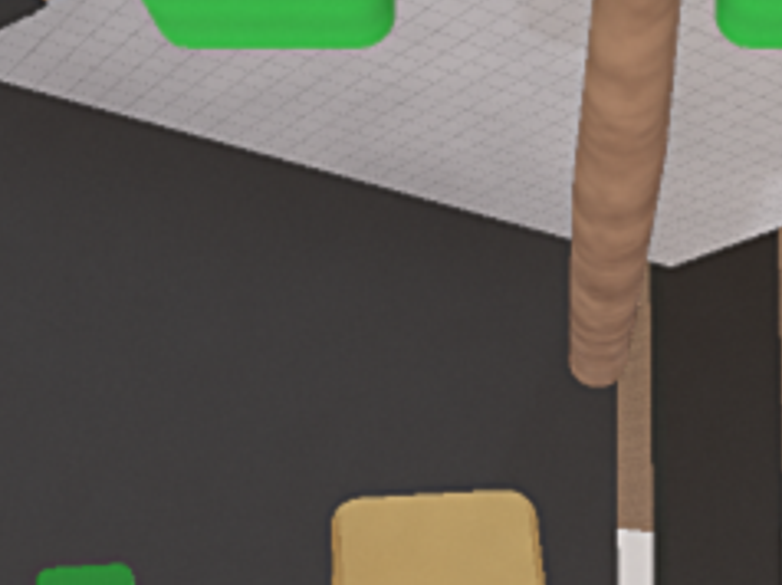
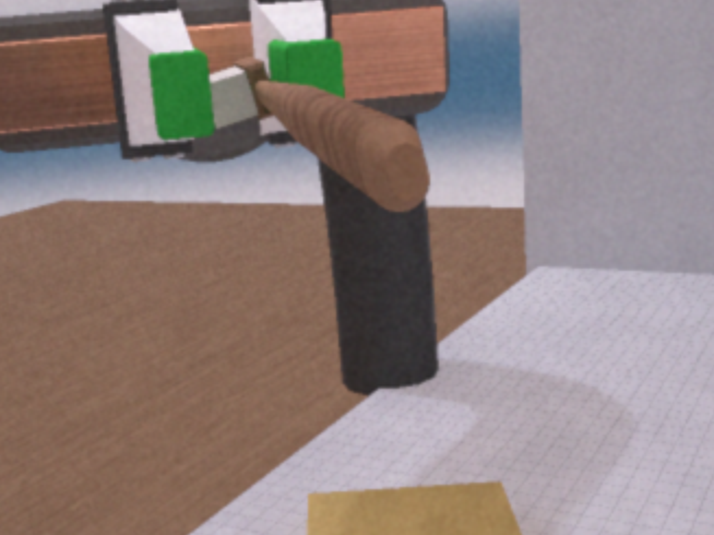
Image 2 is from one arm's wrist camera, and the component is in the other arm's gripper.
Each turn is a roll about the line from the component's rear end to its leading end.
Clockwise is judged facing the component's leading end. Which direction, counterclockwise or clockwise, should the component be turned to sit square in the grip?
clockwise

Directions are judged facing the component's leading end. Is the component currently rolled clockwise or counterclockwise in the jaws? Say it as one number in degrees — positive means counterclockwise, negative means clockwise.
13
